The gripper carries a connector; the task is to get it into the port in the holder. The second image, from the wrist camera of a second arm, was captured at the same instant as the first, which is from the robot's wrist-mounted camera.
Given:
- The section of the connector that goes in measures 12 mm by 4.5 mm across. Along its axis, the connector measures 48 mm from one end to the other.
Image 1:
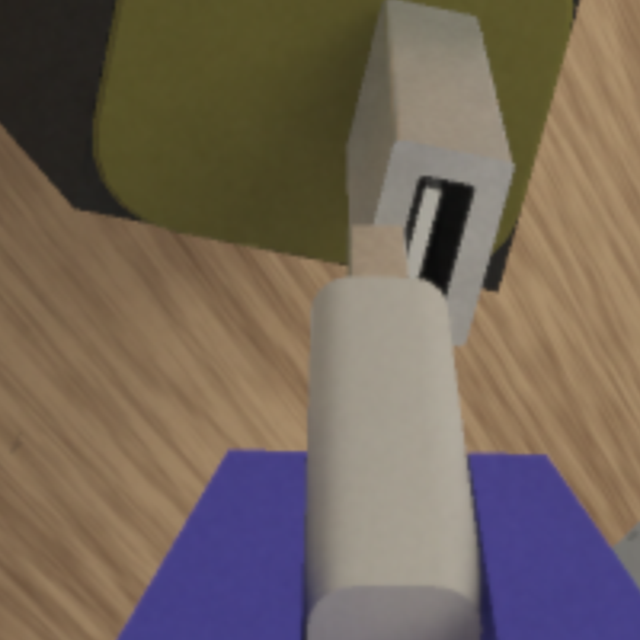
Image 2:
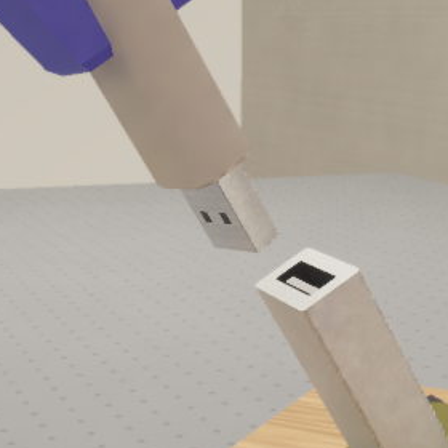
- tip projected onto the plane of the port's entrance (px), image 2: (279,298)
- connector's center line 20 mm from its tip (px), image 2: (175,118)
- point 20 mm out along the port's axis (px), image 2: (240,161)

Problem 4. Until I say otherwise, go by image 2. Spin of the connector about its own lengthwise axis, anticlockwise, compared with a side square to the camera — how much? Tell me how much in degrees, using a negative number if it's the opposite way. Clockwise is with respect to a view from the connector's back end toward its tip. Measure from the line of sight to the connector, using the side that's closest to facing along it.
25
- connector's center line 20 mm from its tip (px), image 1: (379,423)
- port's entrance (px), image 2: (305,277)
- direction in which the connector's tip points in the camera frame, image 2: [0.46, 0.75, 0.47]

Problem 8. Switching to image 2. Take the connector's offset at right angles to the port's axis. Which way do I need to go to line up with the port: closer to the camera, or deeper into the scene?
Deeper into the scene.

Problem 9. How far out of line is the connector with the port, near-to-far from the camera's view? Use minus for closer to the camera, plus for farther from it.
-1.8 mm
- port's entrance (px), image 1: (430,245)

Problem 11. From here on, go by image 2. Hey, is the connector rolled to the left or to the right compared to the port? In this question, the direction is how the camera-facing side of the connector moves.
right

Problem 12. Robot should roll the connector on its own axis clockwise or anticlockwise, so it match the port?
clockwise
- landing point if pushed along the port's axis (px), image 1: (371,239)

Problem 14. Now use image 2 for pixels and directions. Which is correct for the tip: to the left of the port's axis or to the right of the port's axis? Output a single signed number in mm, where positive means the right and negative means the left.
-4.8

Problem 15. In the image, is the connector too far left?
Yes
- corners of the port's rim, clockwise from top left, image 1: (419,174), (476,185), (441,314), (385,303)
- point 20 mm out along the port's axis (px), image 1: (443,360)
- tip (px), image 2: (246,242)
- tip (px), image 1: (374,292)
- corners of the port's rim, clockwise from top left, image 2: (274,278), (300,260), (337,276), (309,296)
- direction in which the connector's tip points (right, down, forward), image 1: [-0.04, -0.33, 0.94]
